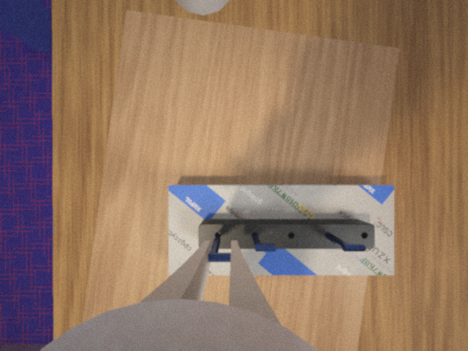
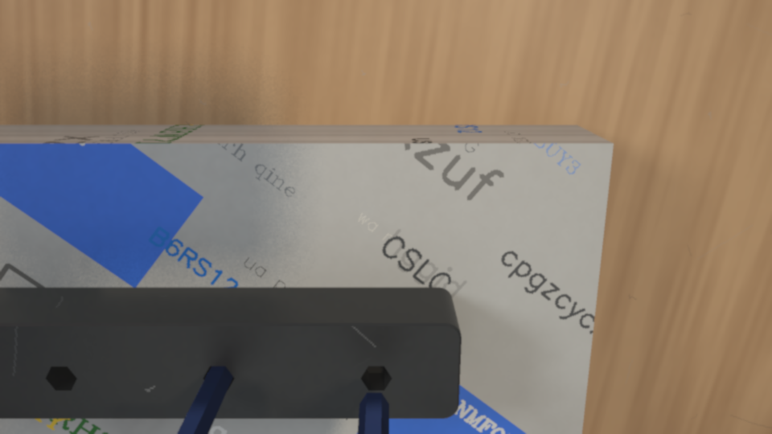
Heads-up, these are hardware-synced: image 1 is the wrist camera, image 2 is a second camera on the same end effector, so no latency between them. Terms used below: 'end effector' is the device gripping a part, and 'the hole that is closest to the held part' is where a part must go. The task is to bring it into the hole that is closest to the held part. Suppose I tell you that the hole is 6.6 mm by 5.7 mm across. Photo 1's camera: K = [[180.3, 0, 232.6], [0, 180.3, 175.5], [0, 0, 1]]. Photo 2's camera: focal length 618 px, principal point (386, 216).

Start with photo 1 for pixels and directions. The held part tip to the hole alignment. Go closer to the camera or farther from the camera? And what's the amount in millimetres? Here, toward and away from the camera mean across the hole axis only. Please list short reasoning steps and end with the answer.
Photo 1: leading end at (217, 239), hole at (218, 235)
Photo 2: leading end at (374, 402), hole at (376, 378)
Let g be the gap along the axis, d the offset away from photo 1's camera, and s the offset to the right in photo 1
s ≈ 0.3 mm
In photo 1 it looks 3.1 mm out along the axis: 0.32 g + 0.95 d = 3.1
In photo 2 it looks 4.6 mm out along the axis: 0.53 g - 0.83 d - 0.18 s = 4.6
Solving: g = 9.1 mm, d = 0.2 mm
Answer: 0.2 mm closer
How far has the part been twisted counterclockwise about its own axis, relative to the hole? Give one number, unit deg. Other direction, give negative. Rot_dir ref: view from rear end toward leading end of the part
0
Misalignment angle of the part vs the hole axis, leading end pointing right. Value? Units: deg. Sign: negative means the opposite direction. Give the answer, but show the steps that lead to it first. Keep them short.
Leading end at (217, 239)
30 mm back along its center line: (213, 254)
If it were straight, that would be at (213, 254)
The difference has a component of 0.0 px left
At about 1.47 px/mm, that's 0.0 / 1.47 = 0.0 mm
Its rear end leans asin(0.0 / 30) = 0° that way
Answer: 0
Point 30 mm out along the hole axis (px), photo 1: (214, 248)
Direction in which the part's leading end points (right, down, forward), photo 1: [0.00, 0.00, 1.00]
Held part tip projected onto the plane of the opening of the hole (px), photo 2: (375, 377)
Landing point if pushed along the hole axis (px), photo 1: (218, 235)
